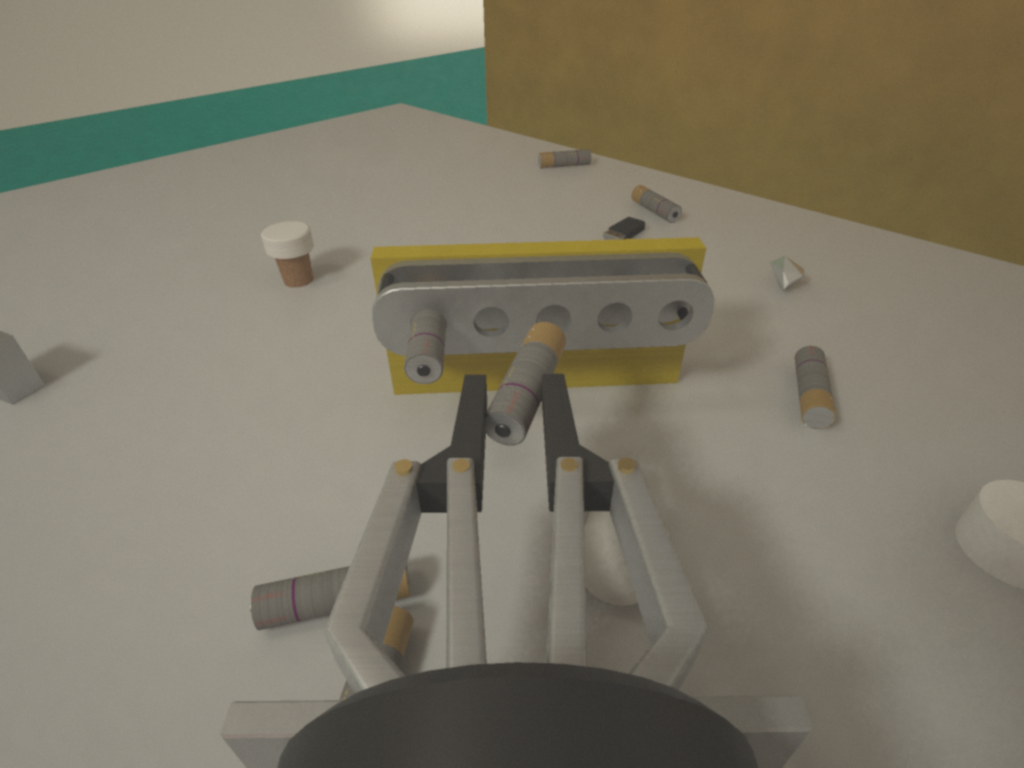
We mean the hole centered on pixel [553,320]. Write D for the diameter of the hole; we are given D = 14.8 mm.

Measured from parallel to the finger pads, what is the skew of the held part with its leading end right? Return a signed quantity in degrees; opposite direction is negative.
18
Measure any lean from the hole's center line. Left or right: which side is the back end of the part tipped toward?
Left
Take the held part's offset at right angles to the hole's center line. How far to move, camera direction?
10.1 mm away from the camera.
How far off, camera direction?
10.1 mm too close to the camera.
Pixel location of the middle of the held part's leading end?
x=547, y=337
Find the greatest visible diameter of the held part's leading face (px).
39 px
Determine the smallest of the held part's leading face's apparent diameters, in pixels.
30 px
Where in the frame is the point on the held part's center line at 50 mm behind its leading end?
x=503, y=429
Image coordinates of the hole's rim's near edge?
x=550, y=305
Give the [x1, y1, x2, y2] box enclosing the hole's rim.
[535, 304, 571, 334]
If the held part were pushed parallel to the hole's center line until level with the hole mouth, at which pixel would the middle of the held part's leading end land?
x=540, y=301
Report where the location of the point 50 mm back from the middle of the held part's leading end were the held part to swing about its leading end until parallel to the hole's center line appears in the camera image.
x=564, y=431
